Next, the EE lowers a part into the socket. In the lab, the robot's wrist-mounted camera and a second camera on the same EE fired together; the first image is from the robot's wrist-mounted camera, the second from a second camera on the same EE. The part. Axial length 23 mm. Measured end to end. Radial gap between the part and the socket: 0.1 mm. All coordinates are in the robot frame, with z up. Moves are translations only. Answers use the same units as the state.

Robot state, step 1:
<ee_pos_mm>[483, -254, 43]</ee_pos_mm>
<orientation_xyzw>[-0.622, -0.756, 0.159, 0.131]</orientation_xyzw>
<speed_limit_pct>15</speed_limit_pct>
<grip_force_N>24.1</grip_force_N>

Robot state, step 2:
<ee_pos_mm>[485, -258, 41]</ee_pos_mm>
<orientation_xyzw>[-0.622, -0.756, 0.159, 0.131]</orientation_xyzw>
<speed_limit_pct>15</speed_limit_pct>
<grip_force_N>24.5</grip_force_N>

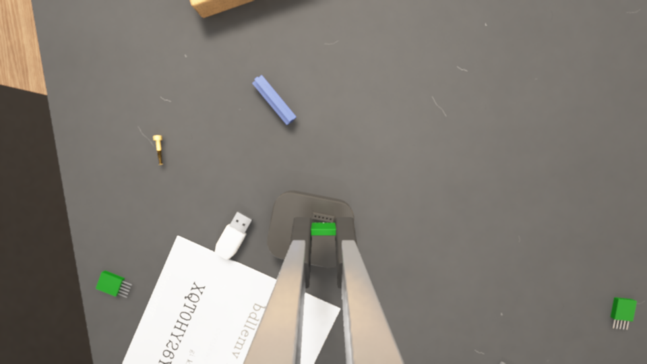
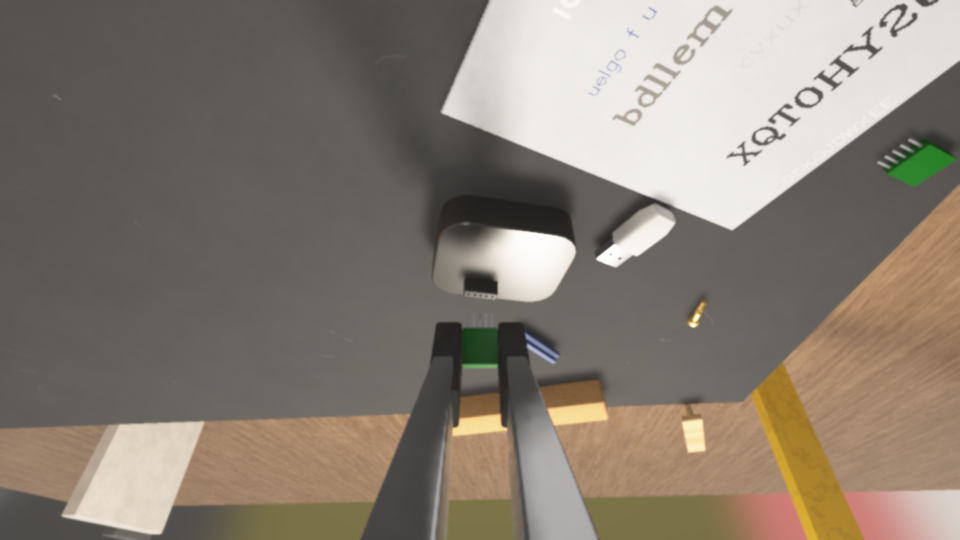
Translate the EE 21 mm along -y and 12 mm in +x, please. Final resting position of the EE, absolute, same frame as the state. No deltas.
[497, -279, 41]
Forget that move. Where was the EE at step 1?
[483, -254, 43]
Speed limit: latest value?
15%
